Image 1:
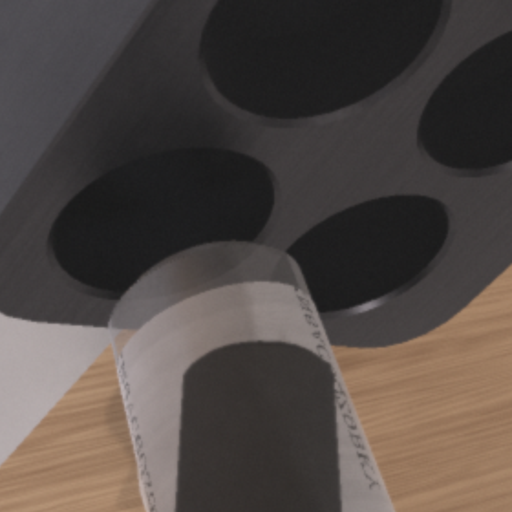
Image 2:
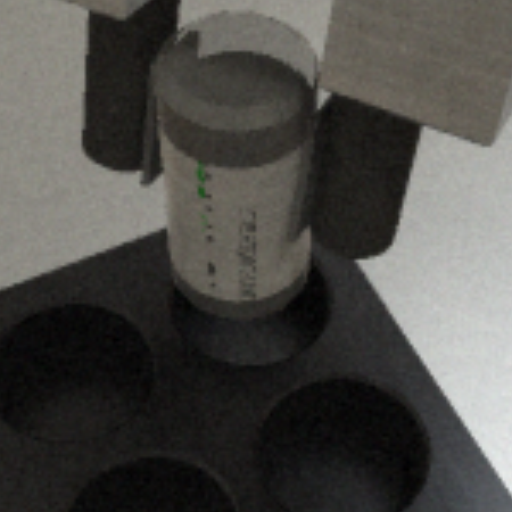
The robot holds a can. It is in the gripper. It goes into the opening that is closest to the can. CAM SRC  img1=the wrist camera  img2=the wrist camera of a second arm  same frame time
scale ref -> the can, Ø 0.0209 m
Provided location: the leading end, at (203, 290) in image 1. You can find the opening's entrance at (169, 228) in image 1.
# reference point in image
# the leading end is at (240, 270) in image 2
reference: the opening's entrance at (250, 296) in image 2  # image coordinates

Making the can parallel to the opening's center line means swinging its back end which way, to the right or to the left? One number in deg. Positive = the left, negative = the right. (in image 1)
0
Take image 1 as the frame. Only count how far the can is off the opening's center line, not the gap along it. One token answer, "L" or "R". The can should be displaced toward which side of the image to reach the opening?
L
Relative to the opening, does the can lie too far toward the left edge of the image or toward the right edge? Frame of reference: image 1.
It lies too far toward the right edge.
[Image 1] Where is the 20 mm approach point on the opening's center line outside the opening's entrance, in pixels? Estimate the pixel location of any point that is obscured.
(215, 388)
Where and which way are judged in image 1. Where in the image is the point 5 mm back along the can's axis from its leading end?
(215, 330)
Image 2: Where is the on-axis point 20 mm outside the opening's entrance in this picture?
(250, 217)
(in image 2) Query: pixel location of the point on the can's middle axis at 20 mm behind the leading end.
(238, 185)
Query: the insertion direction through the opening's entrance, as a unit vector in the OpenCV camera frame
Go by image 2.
[-0.01, 0.55, 0.83]
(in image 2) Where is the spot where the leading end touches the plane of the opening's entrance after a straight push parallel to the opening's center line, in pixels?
(240, 301)
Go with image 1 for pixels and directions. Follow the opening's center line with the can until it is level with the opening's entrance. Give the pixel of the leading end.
(184, 229)
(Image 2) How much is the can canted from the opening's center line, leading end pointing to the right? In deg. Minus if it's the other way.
0
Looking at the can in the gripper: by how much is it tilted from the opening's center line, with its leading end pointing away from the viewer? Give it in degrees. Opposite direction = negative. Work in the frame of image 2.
0
